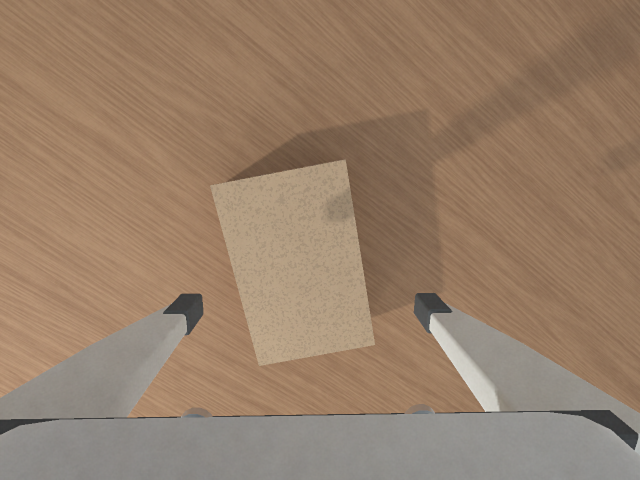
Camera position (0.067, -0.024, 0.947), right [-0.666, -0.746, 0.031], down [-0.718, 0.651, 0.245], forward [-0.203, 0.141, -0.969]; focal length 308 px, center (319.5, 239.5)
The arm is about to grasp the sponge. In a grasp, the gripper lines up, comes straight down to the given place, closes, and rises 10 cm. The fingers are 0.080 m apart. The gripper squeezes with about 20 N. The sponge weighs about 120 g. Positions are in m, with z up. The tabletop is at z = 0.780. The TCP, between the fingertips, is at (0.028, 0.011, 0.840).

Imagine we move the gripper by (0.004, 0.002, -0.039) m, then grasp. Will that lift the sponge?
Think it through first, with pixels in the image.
Open fingertips: (221, 266) and (380, 266)
Their height above the table: 0.021 m
Way in: clear.
The fingers overlap it by 0.006 m from their tips.
Width at the pads: 0.063 m
Once gripped, the pads press on it about 10° from head-on.
Weight: about 120 g
Center of mass: (299, 262), 0.000 m horizontally from the middle of where it's gripped
The pads can hold that.
Answer: Yes

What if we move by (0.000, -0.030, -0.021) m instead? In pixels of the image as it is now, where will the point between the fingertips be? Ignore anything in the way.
(361, 239)

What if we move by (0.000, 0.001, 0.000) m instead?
(308, 304)
